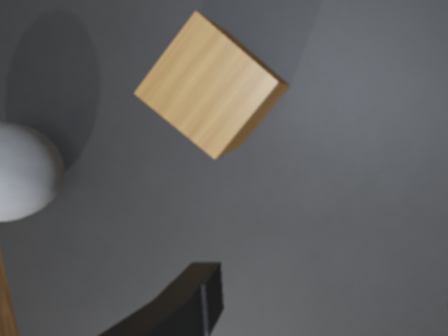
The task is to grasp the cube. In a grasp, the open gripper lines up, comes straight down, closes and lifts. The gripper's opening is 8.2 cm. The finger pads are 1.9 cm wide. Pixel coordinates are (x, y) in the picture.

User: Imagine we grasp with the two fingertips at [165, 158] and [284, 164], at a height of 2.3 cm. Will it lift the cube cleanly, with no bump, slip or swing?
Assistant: No.
